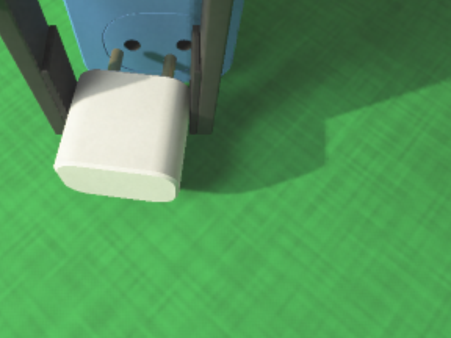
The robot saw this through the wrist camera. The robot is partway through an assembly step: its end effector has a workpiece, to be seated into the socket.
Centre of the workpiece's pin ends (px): (144, 54)
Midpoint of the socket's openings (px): (158, 45)
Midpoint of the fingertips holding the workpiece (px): (134, 114)
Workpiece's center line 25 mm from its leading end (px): (132, 114)
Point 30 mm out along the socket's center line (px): (156, 116)
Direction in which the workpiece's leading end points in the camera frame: [0.13, -0.90, 0.41]
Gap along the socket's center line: 5.3 mm
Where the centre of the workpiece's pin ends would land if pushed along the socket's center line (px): (144, 42)
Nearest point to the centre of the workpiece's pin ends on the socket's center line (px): (158, 56)
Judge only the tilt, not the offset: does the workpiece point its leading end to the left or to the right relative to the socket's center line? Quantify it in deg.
7° right
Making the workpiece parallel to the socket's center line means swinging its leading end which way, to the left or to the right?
Left
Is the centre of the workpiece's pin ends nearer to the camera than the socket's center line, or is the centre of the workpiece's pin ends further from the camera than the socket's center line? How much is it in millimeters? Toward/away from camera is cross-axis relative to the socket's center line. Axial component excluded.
1.1 mm nearer
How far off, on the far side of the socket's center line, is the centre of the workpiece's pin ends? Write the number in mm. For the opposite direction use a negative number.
-1.1
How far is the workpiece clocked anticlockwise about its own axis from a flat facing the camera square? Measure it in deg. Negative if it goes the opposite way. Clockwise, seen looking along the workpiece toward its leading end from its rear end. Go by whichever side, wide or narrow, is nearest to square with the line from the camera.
+12
